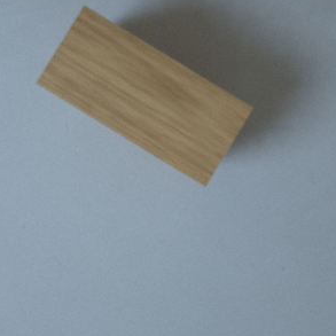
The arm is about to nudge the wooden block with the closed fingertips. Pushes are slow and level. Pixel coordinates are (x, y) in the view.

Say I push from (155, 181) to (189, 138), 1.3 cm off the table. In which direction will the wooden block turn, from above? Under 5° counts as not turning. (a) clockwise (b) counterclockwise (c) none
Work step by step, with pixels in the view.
In the view, it goes mostly up.
The center of mass is at (144, 97).
The push's line passes right of the center of mass.
Pushing up, right of the center of mass, turns it counterclockwise.
Answer: b
